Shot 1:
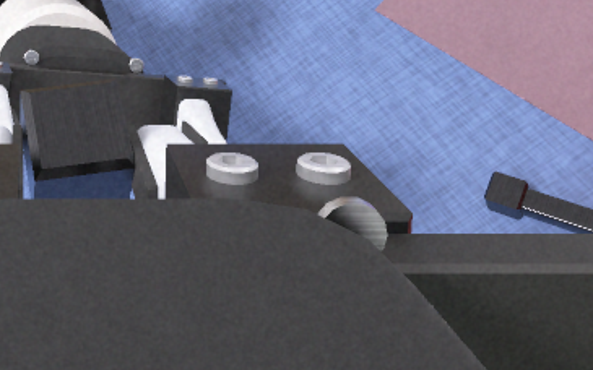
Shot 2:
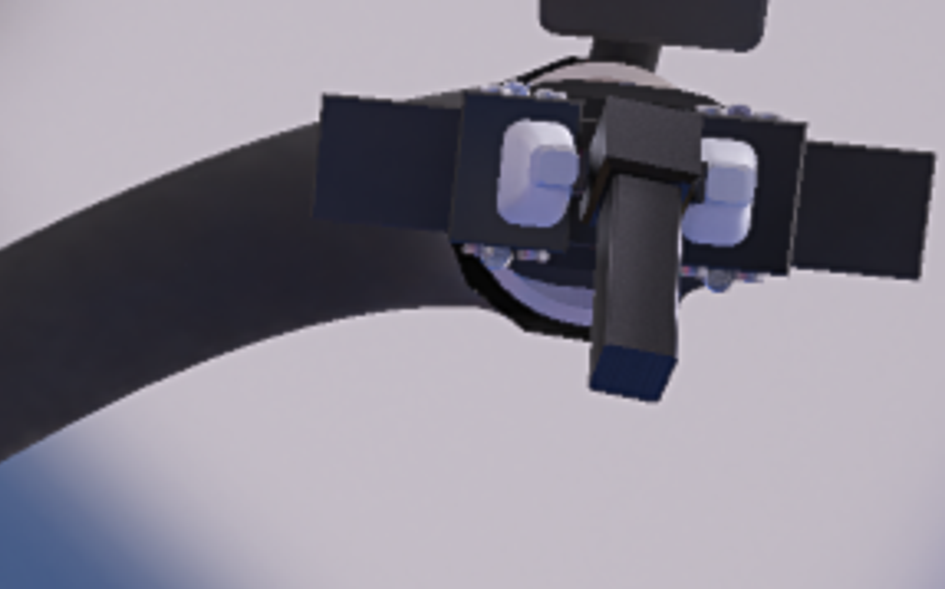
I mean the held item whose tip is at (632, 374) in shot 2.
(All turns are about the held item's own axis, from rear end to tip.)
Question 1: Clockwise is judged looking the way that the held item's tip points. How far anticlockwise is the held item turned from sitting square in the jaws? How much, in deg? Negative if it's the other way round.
+8.0
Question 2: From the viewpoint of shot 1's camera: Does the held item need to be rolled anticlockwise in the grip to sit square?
no
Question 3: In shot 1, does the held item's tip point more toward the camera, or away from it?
away
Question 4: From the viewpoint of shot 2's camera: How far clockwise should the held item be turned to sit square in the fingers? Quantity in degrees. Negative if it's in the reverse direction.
-8.0
